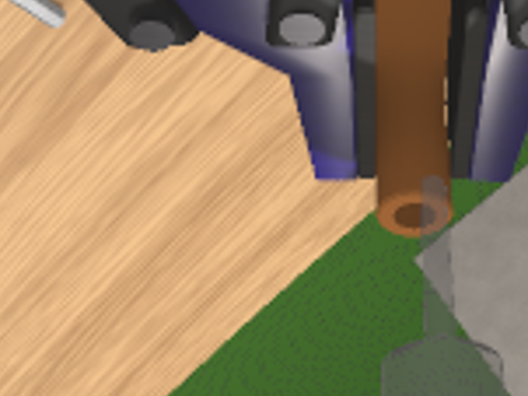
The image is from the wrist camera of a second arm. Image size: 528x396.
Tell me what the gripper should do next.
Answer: Move the held syringe 2 mm left and 6 mm away from the camera. Then guide it straight in.
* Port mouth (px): (414, 216)
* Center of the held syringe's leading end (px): (432, 183)
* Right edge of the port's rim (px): (435, 215)
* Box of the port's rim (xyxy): [393, 203, 435, 228]
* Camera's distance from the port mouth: 12.5 cm
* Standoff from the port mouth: 0 mm
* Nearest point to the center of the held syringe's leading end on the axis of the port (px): (414, 217)
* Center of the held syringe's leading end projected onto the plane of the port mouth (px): (432, 182)
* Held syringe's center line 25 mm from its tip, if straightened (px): (441, 368)
